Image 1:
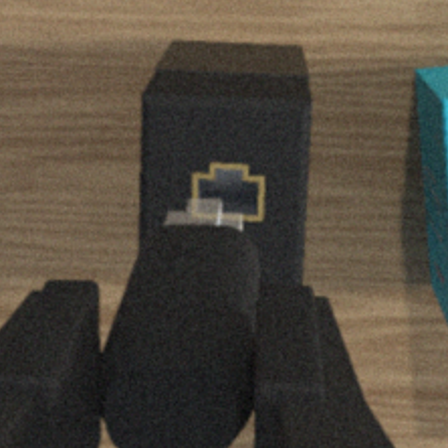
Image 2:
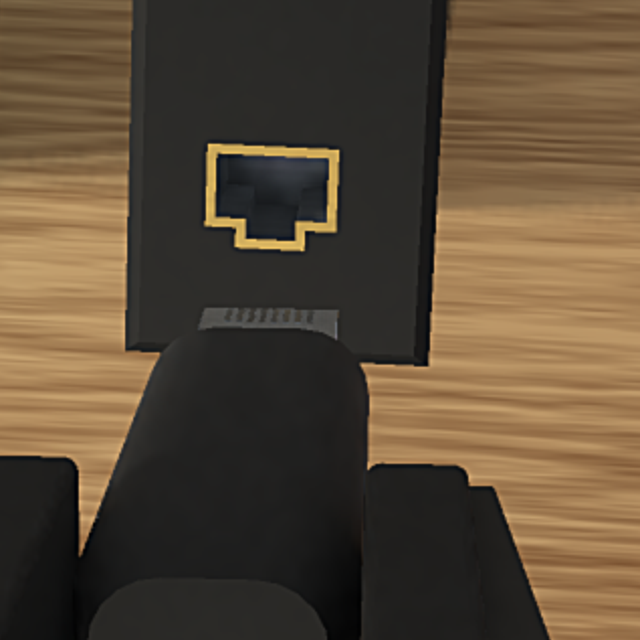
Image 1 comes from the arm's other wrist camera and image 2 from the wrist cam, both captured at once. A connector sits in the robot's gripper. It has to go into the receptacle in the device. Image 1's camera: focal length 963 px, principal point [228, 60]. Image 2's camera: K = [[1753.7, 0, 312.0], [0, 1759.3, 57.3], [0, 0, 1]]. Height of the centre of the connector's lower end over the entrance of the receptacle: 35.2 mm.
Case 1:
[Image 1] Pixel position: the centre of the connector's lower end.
[205, 231]

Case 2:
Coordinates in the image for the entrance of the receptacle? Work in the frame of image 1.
[228, 197]

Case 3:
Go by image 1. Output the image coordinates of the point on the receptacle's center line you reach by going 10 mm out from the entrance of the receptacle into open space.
[225, 213]

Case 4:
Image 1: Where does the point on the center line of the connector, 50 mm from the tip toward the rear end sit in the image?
[175, 388]

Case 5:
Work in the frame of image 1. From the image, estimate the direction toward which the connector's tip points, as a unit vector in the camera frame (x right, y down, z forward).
[0.04, -0.16, 0.99]

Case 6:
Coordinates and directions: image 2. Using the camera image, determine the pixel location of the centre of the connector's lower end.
[271, 344]

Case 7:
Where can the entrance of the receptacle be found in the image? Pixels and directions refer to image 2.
[271, 188]

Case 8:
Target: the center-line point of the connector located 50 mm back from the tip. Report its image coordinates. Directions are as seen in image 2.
[217, 619]

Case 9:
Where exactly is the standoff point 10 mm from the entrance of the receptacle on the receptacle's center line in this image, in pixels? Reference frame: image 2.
[265, 211]

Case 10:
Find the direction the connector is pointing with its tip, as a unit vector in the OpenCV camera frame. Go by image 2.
[0.04, -0.16, 0.99]

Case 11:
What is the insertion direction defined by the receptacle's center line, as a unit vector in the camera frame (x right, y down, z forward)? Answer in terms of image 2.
[0.04, -0.16, 0.99]

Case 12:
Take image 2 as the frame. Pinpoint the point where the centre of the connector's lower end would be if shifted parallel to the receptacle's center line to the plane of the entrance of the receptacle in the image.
[293, 237]

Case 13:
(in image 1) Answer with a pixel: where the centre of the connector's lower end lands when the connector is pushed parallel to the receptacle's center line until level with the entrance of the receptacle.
[216, 170]

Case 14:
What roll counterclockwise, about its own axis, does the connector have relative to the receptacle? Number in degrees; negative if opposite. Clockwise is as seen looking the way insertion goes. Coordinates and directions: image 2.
+2

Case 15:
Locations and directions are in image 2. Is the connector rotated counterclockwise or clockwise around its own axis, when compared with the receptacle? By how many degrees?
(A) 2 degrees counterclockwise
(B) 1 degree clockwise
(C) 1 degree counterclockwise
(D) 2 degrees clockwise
A

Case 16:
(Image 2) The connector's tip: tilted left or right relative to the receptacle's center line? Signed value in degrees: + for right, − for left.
0

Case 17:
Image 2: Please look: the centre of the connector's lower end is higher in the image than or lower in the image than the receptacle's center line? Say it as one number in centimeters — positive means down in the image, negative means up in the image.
+0.54

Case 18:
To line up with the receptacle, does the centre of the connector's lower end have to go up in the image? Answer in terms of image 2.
Yes
